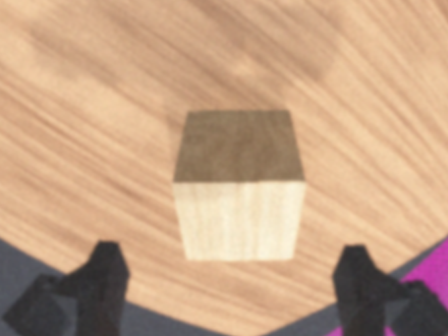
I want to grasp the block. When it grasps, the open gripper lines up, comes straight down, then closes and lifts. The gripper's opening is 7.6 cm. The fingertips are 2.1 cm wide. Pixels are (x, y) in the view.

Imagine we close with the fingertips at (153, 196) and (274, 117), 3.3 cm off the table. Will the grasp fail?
Yes.
